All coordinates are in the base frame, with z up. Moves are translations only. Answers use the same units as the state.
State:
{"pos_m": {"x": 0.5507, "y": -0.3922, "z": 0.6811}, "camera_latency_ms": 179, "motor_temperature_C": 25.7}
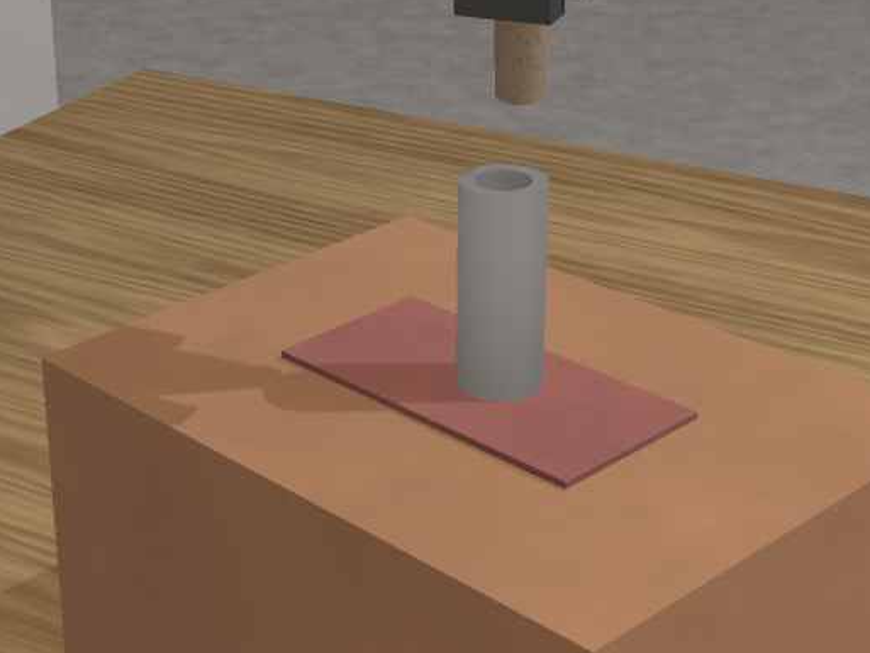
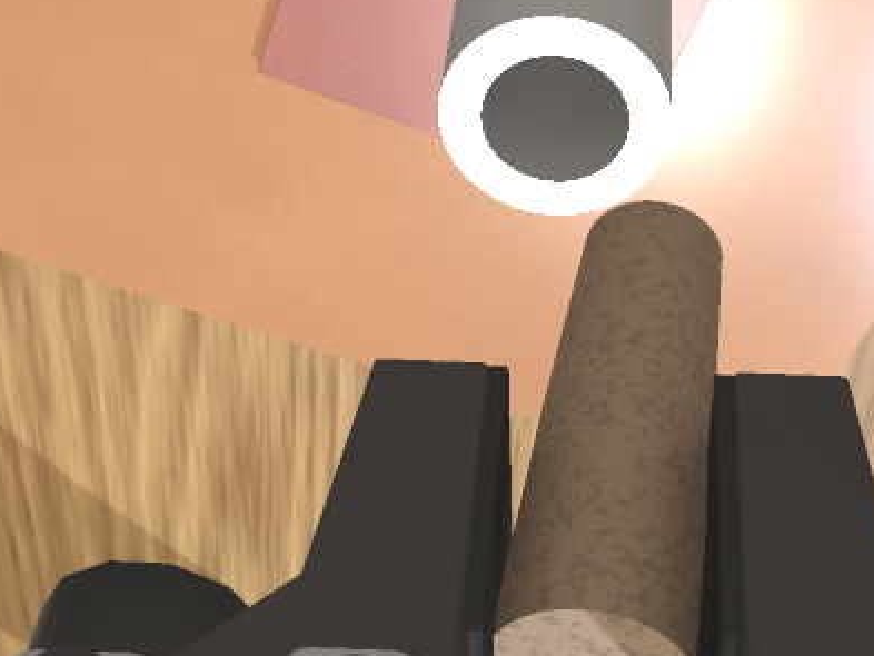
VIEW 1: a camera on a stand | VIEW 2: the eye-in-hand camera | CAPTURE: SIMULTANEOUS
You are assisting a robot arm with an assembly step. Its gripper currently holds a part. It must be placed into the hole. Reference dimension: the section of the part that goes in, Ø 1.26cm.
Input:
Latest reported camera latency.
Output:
179 ms
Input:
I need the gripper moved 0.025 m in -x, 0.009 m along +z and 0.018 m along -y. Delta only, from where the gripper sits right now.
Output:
{"x": -0.0250, "y": -0.0180, "z": 0.0090}
